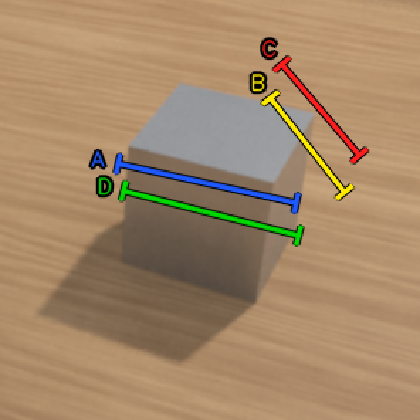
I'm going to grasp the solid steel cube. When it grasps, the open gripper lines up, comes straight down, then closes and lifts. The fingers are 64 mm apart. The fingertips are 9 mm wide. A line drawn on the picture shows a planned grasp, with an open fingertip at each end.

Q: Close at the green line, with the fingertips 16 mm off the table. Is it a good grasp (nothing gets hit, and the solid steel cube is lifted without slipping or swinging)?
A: Yes.
